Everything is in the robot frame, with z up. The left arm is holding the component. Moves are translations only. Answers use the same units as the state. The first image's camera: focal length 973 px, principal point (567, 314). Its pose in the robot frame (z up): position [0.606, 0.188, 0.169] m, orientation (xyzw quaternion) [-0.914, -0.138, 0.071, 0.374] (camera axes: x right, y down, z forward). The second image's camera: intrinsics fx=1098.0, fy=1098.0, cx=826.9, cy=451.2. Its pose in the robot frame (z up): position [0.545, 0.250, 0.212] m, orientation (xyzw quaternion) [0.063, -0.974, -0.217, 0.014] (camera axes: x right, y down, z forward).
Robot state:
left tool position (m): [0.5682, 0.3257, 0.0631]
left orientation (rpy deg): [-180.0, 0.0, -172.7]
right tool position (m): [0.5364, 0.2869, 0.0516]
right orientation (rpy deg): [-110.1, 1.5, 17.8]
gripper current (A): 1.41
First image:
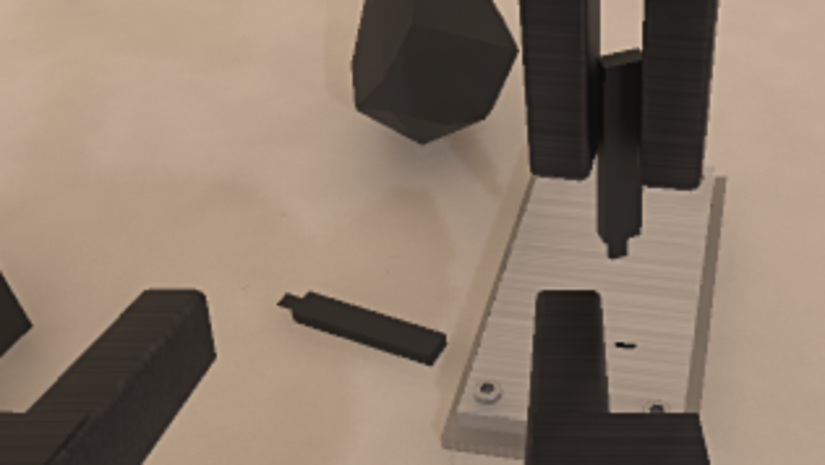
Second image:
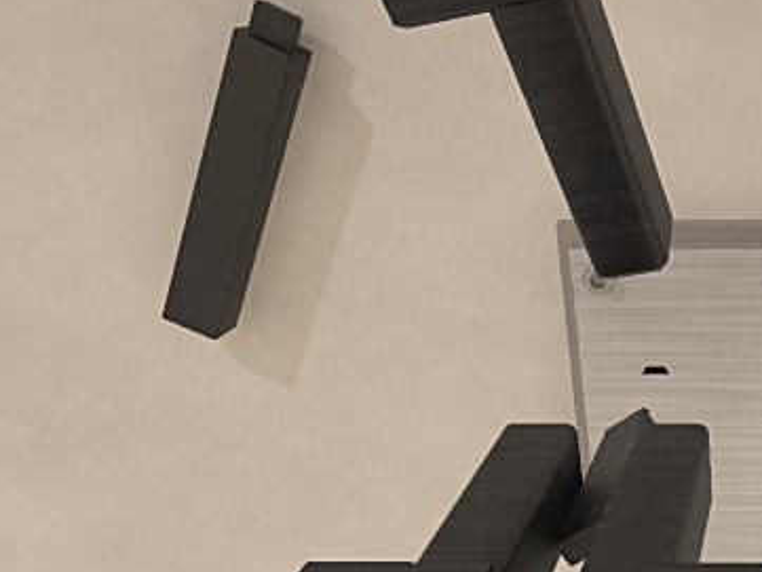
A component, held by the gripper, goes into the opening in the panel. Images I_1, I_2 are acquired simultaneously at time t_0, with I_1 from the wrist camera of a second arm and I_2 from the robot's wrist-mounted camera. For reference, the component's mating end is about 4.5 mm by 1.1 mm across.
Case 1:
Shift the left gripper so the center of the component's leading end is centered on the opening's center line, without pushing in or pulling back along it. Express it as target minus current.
[0.0009, 0.0034, 0.0000]
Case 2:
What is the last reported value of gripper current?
1.41 A
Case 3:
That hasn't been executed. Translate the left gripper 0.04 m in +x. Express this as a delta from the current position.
[0.0400, 0.0000, 0.0000]
